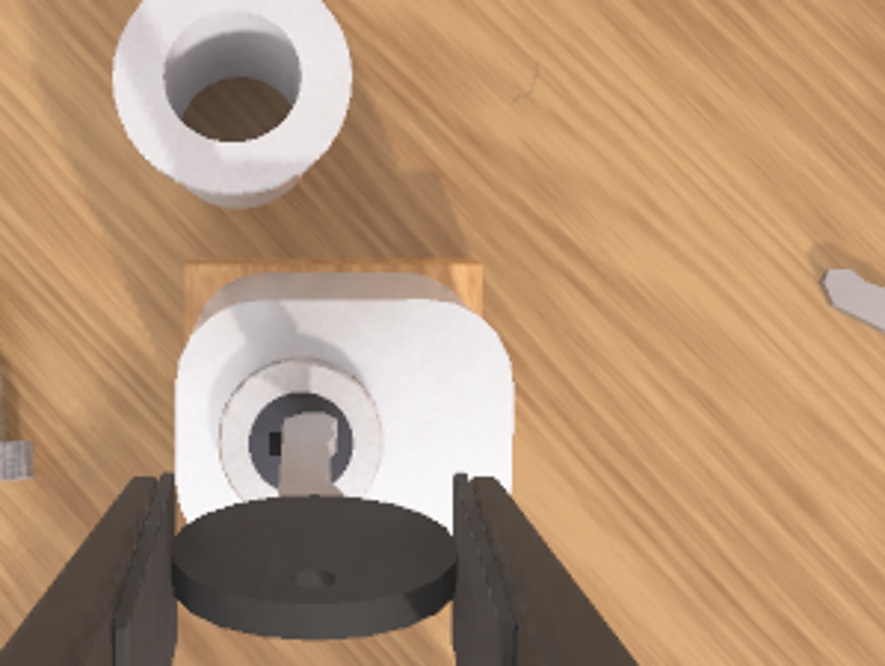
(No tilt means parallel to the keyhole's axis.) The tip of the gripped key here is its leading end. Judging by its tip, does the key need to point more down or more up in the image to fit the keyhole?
down

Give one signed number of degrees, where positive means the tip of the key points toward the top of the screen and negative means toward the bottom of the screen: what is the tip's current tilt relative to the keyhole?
5

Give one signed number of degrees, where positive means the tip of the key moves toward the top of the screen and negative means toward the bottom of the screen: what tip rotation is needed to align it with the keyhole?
-5

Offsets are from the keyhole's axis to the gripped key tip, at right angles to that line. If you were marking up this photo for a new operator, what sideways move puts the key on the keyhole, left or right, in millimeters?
Left, 1.6 mm

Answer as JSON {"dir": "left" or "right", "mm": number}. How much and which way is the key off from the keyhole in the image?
{"dir": "right", "mm": 1.6}

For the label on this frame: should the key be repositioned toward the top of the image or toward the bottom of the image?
Bottom
